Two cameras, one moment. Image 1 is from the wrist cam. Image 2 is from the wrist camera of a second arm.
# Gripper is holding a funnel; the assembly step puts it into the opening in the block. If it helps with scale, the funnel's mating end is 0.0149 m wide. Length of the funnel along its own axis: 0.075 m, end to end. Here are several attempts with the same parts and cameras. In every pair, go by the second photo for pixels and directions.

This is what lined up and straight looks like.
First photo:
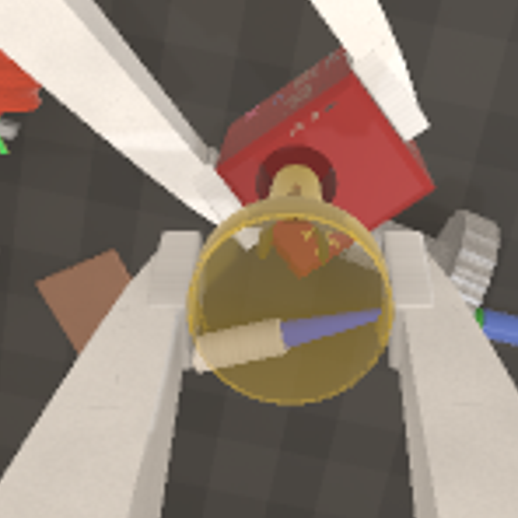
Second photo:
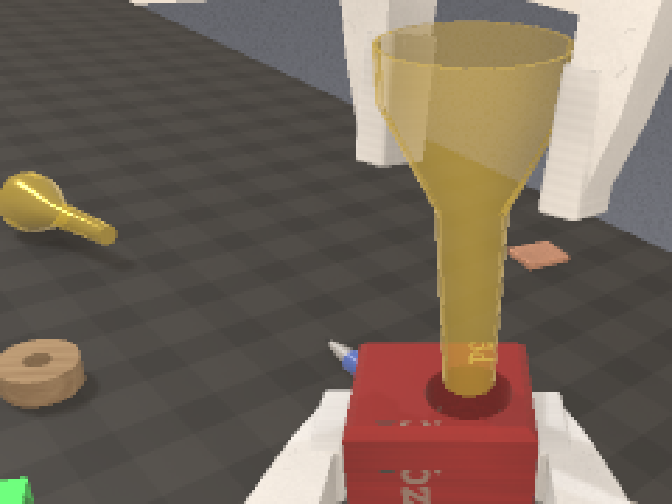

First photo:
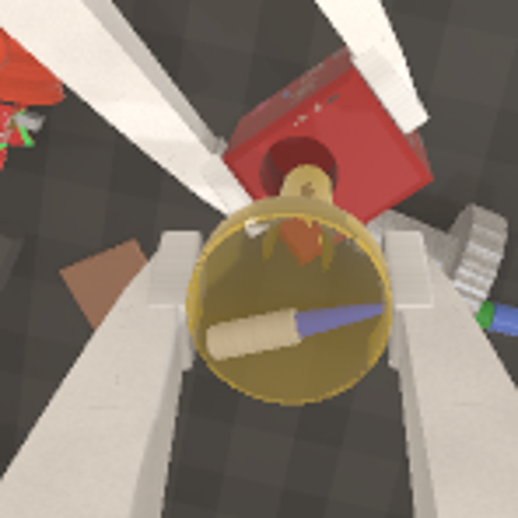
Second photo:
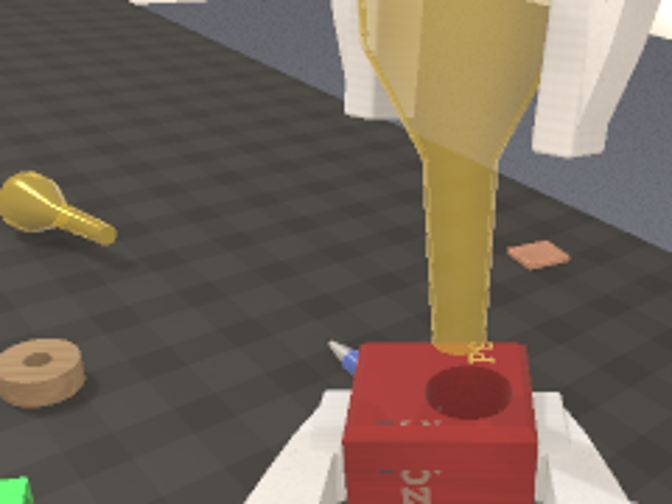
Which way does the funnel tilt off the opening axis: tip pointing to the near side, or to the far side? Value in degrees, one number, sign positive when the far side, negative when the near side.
0
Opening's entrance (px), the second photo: [468, 391]
